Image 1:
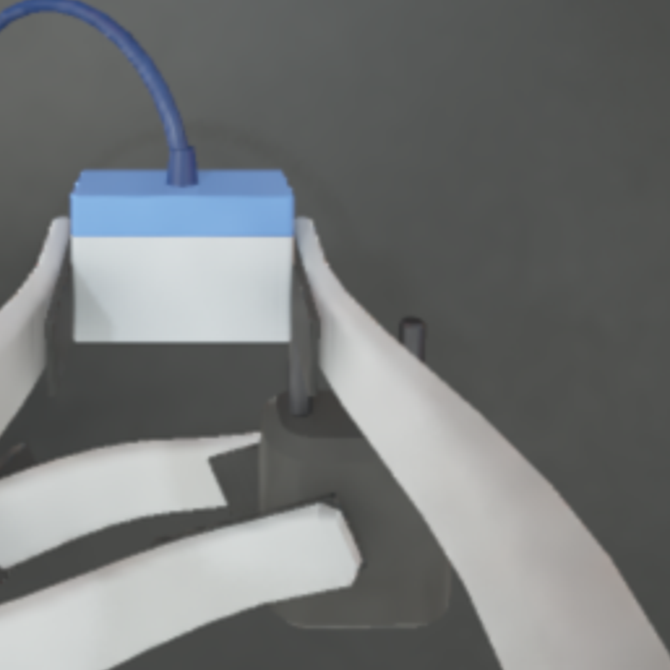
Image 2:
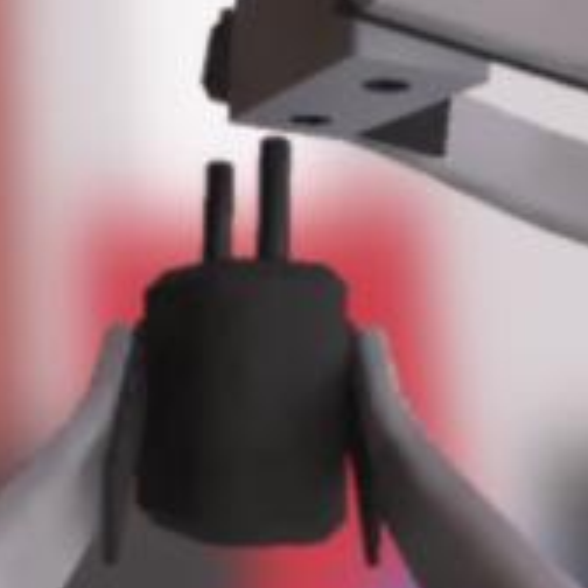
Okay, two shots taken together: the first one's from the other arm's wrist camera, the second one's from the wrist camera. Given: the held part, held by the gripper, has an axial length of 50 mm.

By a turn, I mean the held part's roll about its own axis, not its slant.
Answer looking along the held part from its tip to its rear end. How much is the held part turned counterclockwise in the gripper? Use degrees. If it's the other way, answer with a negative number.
24
